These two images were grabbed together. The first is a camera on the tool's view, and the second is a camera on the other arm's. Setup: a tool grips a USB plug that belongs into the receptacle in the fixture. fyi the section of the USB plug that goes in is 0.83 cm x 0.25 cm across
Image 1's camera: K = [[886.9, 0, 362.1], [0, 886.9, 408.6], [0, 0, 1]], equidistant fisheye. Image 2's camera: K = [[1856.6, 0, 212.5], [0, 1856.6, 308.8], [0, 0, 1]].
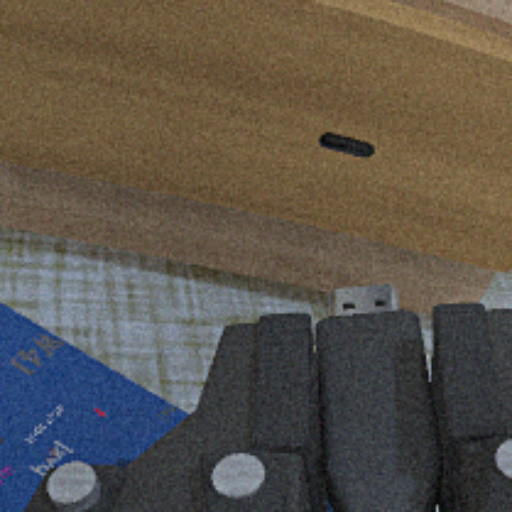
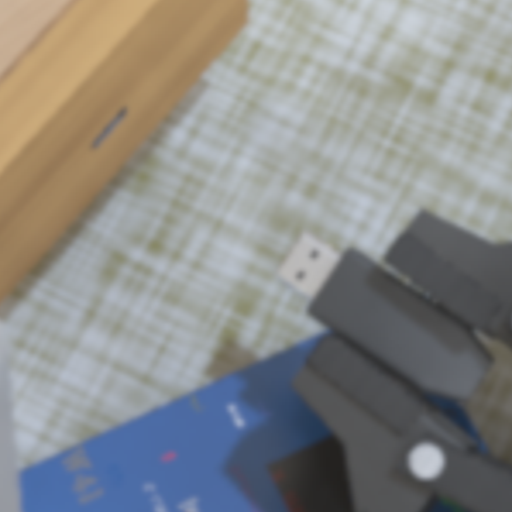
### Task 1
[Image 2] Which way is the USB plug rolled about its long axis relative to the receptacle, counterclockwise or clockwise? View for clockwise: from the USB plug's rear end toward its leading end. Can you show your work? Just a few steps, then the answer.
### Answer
Across its leading end, its midline runs from (274, 276) to (305, 229)
Matched to the receptacle, that would run from (274, 273) to (306, 232)
So it's rolled about 22° counterclockwise
Answer: Counterclockwise

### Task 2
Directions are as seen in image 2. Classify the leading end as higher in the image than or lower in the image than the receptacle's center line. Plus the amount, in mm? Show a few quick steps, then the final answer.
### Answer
Leading end at (290, 253), receptacle at (109, 128)
Gap along the axis ≈ 34.1 mm
Pushed straight in, it lands at (109, 125)
Its miss has a component of 2.5 px toward the top of the picture
Scale that way ≈ 6.63 px/mm
Offset = 2.5 / 6.63 = 0.4 mm
Answer: 0.4 mm higher

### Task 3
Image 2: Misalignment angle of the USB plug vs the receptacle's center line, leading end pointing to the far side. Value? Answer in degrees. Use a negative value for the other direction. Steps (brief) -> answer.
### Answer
If it were straight, the USB plug would be seen about 78° from end-on
It's seen about 80° from end-on
Its rear end leans 80 - 78 = 2° to the far side, so its leading end points to the near side
Answer: -2

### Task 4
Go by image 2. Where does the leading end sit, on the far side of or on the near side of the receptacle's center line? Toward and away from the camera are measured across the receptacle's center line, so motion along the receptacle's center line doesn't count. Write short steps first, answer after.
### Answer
Image 2: leading end at (290, 253), receptacle at (109, 128)
Image 1: leading end at (362, 292), receptacle at (346, 145)
Let g be the gap along the axis, d the offset away from image 2's camera, and s the offset downward in image 2
s ≈ -0.4 mm
In image 2 it looks 32.0 mm out along the axis: 0.95 g + 0.32 d = 32.0
In image 1 it looks 17.8 mm out along the axis: 0.54 g + 0.84 d - 0.04 s = 17.8
Solving: g = 33.9 mm, d = -0.6 mm
Answer: Near side

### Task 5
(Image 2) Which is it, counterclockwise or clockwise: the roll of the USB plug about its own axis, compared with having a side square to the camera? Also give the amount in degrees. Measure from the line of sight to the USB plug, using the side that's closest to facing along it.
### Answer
Unclear from this view: somewhere between 11 degrees clockwise and 18 degrees counterclockwise. A closer look or another angle would help.
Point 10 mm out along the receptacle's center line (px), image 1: (350, 183)
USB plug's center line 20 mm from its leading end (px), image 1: (377, 423)
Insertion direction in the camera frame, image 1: [-0.06, -0.76, 0.65]
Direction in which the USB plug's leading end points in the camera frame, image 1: [-0.08, -0.78, 0.62]
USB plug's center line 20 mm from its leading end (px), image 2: (403, 329)
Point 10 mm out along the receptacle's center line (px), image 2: (161, 164)
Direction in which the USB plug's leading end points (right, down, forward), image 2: [-0.81, -0.56, 0.19]
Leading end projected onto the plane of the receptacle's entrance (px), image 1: (349, 140)
